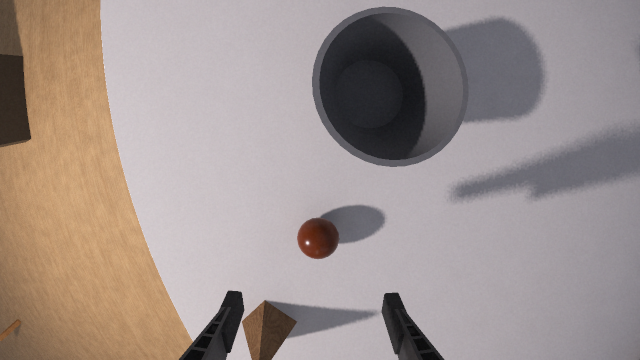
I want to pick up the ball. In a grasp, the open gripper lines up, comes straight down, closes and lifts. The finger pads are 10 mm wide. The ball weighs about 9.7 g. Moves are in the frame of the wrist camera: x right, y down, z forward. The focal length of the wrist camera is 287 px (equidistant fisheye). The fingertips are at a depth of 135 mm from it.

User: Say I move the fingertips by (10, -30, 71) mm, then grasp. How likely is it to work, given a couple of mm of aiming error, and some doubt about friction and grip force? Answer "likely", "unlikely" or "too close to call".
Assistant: too close to call

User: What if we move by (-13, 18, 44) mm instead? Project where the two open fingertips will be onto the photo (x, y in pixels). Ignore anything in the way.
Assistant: (243, 298) and (348, 301)

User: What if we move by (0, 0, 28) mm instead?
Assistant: (255, 282) and (372, 284)

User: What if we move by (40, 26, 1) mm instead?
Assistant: (322, 346) and (446, 335)

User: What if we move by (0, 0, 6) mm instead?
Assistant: (246, 296) and (380, 298)

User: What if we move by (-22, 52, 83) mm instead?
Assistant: (247, 316) and (332, 319)

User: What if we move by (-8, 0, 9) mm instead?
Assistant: (233, 293) and (364, 296)

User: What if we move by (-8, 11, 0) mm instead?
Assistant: (231, 318) and (367, 321)

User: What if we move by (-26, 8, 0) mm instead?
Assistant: (199, 309) and (332, 318)
